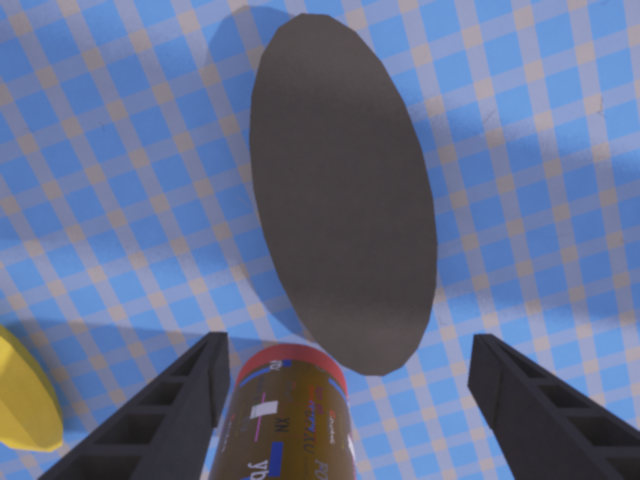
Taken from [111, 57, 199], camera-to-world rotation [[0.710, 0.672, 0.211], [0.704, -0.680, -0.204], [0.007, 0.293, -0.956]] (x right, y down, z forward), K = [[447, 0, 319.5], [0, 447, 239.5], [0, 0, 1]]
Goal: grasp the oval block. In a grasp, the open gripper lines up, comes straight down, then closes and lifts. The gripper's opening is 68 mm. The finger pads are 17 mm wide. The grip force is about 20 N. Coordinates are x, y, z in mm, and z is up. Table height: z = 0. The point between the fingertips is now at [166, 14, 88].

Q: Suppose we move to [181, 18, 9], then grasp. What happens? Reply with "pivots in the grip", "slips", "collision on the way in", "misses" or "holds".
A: collision on the way in

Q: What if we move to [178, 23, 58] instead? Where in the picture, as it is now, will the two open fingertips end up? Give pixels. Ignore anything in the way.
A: [288, 315] and [483, 316]

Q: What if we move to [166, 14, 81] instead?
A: [233, 346] and [462, 347]

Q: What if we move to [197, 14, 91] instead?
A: [309, 430] and [541, 431]

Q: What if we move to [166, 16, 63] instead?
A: [248, 313] and [451, 315]

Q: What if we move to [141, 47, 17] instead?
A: [269, 175] and [436, 177]

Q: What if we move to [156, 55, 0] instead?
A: [309, 179] and [461, 181]

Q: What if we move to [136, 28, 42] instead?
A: [217, 214] and [405, 216]
